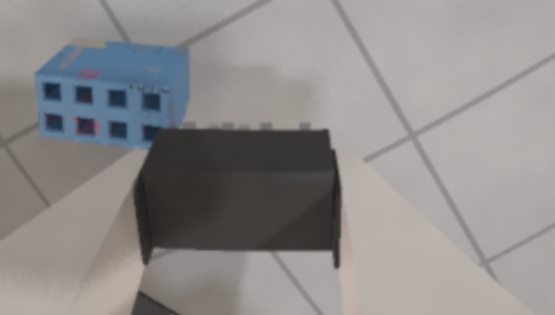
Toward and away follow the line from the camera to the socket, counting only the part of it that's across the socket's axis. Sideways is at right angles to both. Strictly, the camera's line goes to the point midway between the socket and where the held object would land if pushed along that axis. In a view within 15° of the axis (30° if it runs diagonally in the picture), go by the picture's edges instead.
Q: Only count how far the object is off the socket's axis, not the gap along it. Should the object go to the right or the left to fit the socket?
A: It should go to the left.
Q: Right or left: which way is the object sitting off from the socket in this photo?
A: right
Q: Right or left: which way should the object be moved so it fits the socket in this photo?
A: left
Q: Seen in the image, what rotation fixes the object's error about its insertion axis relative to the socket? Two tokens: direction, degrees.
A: clockwise 4
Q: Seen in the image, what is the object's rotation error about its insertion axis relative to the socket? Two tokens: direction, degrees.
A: anticlockwise 4
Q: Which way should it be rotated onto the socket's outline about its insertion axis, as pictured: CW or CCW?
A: CW
